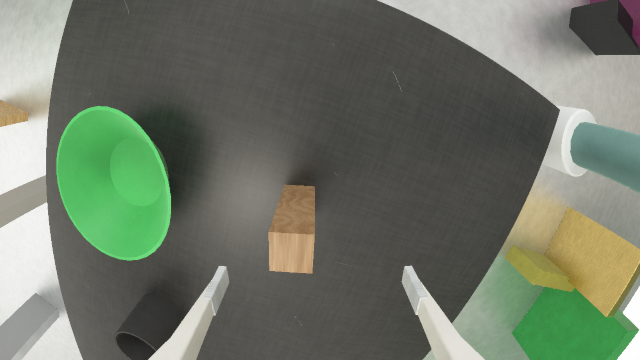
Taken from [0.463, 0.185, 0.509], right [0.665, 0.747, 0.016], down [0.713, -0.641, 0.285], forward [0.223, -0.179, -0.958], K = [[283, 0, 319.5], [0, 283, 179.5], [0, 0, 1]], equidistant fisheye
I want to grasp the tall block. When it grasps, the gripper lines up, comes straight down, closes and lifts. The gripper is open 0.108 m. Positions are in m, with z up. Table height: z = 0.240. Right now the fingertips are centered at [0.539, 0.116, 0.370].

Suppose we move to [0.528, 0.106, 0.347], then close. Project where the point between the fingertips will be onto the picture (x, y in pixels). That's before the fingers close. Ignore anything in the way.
[293, 256]

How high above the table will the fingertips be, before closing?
0.107 m

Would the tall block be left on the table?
Yes
